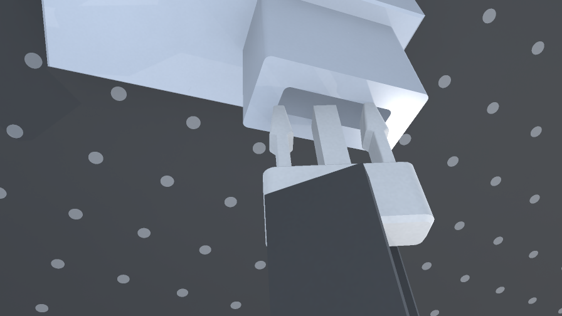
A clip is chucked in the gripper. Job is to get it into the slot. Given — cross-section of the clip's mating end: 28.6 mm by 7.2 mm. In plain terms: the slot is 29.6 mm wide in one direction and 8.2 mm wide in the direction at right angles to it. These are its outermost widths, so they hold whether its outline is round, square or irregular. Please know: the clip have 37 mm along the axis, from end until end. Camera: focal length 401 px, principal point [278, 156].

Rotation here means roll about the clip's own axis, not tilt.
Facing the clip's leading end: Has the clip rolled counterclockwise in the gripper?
yes
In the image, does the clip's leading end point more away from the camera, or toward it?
away
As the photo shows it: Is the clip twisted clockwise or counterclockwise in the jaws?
clockwise
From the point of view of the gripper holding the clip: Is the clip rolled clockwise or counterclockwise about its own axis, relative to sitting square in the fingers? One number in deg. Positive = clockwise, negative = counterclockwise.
25
